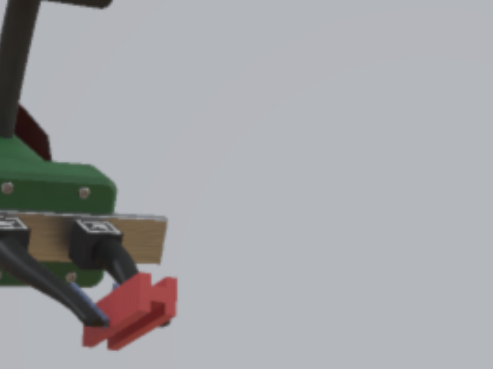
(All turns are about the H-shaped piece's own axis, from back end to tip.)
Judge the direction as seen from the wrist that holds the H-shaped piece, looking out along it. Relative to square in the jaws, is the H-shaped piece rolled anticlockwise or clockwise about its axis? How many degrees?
Anticlockwise, 8 degrees
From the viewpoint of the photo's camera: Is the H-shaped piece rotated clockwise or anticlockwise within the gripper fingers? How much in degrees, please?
Clockwise, 8 degrees
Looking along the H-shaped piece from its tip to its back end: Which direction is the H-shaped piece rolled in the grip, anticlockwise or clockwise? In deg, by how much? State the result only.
Clockwise, 8 degrees
